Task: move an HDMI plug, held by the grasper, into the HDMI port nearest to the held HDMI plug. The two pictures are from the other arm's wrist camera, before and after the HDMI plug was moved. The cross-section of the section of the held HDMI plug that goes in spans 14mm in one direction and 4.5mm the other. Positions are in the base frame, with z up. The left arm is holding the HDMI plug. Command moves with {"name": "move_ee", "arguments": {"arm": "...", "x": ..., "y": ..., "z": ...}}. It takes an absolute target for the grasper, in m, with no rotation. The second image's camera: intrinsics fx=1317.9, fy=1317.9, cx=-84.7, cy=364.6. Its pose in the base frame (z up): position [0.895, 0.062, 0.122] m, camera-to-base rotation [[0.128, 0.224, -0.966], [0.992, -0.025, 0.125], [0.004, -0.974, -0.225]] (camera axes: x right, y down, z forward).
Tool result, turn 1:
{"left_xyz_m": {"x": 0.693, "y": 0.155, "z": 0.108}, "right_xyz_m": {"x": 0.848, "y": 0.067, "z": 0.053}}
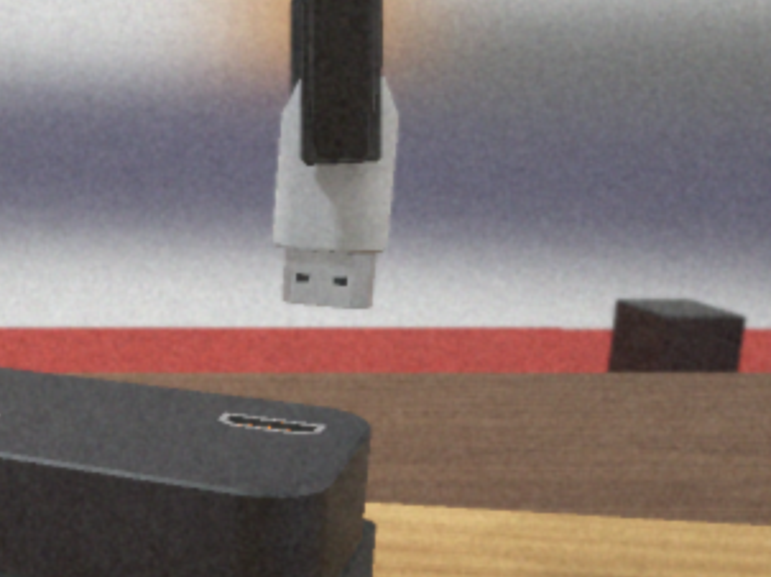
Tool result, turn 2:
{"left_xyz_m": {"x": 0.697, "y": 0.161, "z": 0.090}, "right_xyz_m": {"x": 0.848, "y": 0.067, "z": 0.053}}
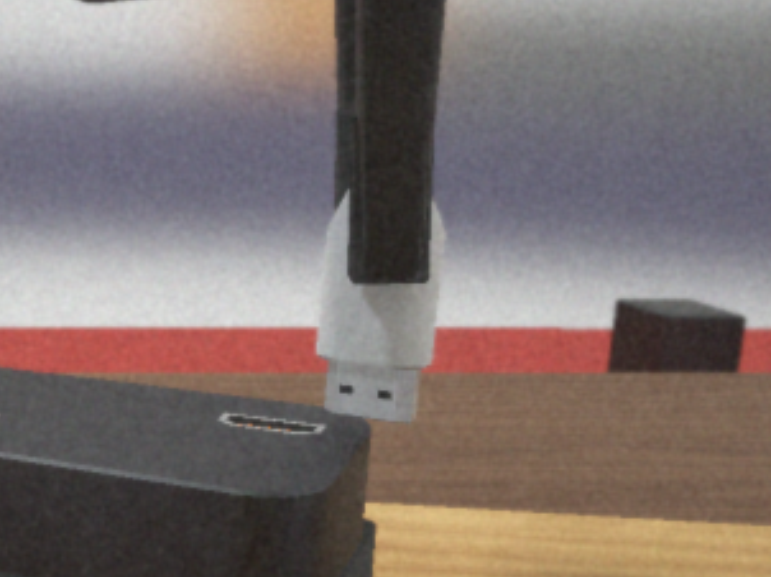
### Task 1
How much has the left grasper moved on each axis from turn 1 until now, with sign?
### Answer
{"x": 0.004, "y": 0.006, "z": -0.018}

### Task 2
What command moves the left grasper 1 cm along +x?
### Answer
{"name": "move_ee", "arguments": {"arm": "left", "x": 0.707, "y": 0.161, "z": 0.090}}
